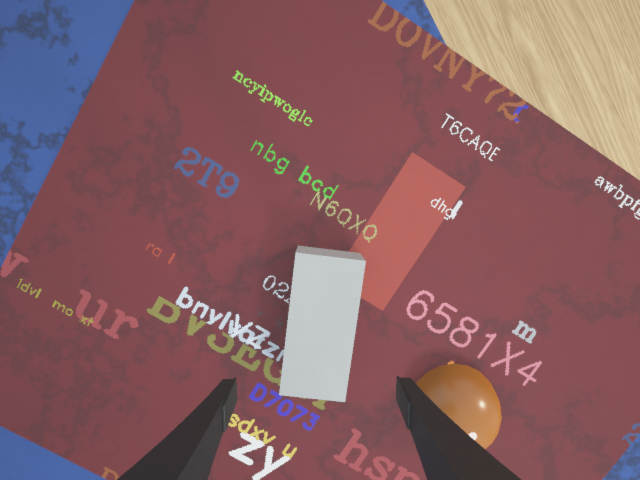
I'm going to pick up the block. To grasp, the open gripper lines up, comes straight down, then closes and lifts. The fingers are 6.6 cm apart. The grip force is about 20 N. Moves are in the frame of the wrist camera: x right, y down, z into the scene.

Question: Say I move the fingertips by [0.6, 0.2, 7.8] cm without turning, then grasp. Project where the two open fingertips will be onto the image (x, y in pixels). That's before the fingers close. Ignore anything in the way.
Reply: [276, 337] and [376, 336]

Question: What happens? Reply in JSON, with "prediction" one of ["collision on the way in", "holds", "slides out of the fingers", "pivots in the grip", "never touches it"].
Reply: {"prediction": "holds"}

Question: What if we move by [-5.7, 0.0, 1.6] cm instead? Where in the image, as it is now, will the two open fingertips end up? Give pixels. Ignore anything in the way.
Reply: [124, 372] and [266, 371]

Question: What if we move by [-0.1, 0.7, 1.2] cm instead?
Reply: [240, 392] and [386, 391]

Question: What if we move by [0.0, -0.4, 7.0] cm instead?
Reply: [265, 331] and [370, 330]

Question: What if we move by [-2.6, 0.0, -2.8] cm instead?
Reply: [136, 428] and [337, 425]
